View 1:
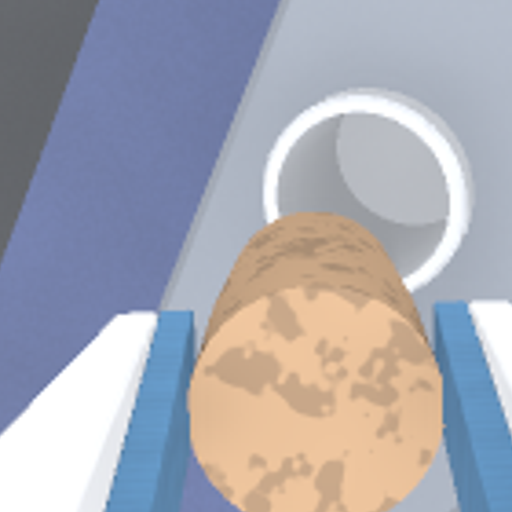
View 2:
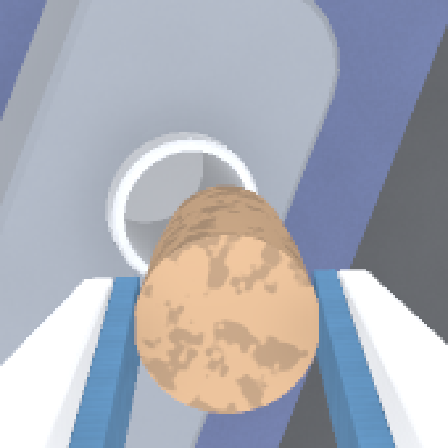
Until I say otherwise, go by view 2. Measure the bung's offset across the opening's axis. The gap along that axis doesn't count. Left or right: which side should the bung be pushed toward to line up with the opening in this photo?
right
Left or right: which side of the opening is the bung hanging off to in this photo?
left
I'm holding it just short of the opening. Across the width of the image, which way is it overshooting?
To the left.
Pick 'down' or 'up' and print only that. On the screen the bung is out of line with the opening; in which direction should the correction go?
down
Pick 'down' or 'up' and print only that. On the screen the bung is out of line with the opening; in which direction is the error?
up
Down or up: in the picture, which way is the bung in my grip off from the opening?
up
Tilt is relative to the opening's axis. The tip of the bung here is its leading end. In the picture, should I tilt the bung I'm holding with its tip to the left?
Yes
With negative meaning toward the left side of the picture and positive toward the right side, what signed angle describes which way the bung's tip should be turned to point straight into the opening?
-16°
